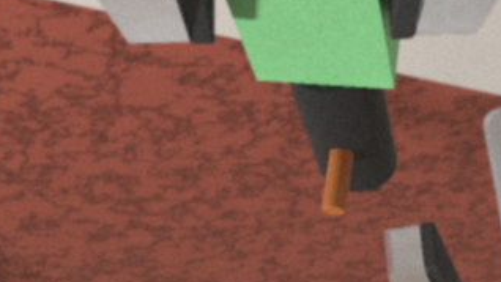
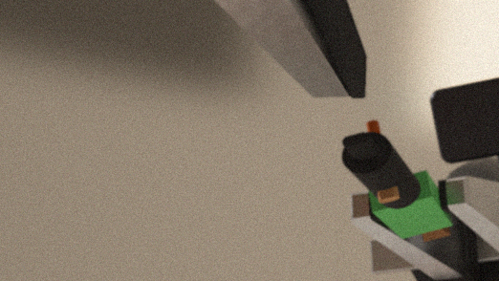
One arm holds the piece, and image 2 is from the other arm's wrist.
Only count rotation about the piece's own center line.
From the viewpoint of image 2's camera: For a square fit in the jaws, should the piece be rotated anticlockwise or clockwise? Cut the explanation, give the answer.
Clockwise
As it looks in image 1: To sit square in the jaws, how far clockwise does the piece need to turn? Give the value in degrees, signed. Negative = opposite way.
-10
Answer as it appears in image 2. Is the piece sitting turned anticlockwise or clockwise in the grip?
Anticlockwise
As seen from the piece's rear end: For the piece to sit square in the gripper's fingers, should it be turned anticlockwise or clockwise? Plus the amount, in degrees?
Anticlockwise, 10 degrees
